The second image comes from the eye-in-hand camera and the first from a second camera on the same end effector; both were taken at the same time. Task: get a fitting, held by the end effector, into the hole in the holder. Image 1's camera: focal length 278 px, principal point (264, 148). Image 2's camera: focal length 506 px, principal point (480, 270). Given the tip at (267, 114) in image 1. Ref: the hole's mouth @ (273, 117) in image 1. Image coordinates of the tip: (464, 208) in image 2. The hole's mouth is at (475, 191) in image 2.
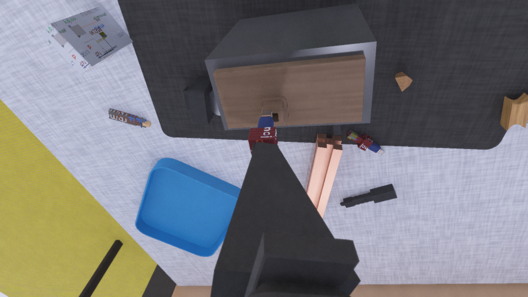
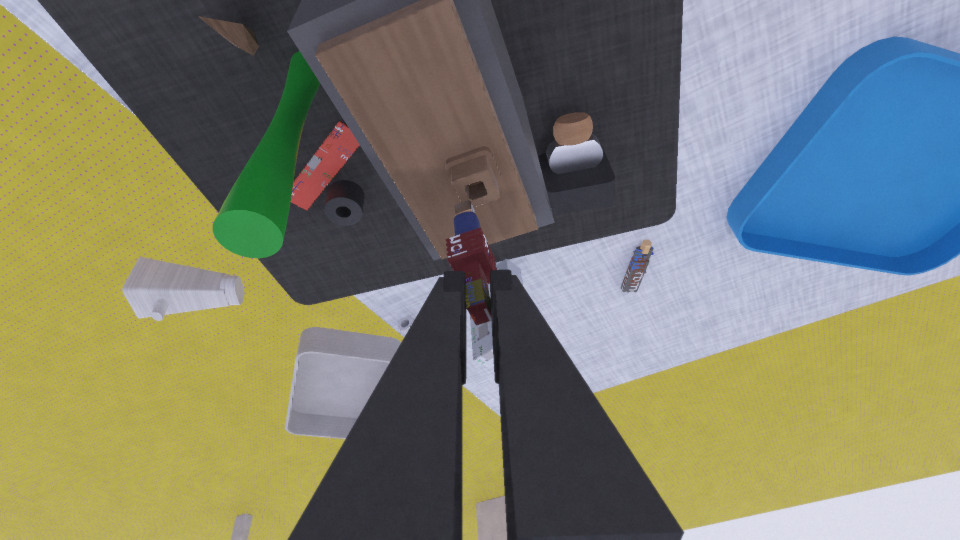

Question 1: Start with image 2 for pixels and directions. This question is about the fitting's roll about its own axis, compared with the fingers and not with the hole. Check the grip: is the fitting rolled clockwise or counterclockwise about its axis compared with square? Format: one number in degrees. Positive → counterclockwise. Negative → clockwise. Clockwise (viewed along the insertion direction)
18

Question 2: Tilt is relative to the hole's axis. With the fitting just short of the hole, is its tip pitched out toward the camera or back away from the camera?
Back away from the camera

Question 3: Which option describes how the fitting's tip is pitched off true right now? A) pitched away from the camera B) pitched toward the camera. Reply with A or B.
A

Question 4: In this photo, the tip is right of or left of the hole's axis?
left

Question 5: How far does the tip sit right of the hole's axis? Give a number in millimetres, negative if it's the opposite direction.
-5

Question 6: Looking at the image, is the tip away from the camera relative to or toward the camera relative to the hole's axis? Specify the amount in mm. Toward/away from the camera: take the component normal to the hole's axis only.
away, 4 mm

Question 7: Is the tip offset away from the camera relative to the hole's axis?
yes

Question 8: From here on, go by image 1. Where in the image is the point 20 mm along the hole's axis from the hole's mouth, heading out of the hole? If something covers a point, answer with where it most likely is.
(269, 133)

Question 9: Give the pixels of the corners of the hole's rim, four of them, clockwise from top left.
(267, 113), (277, 112), (279, 121), (268, 122)

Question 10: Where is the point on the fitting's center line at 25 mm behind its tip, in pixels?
(263, 137)

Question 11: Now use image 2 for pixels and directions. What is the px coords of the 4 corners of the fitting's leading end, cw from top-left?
(453, 204), (469, 199), (475, 211), (459, 217)

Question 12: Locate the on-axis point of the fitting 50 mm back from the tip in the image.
(479, 306)

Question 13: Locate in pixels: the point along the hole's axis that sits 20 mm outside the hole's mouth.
(479, 226)

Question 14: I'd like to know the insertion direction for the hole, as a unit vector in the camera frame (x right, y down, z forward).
[-0.07, -0.73, 0.68]

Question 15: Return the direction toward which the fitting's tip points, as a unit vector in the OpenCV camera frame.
[-0.11, -0.68, 0.72]

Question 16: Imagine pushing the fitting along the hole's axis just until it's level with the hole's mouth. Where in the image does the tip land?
(464, 200)

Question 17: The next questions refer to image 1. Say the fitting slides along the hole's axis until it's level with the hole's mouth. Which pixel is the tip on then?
(268, 110)

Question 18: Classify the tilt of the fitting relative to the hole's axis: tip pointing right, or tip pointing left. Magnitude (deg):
left, 3 degrees

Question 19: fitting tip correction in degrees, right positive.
3

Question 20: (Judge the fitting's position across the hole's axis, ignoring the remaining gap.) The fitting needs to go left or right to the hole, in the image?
Right

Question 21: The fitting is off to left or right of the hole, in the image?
Left
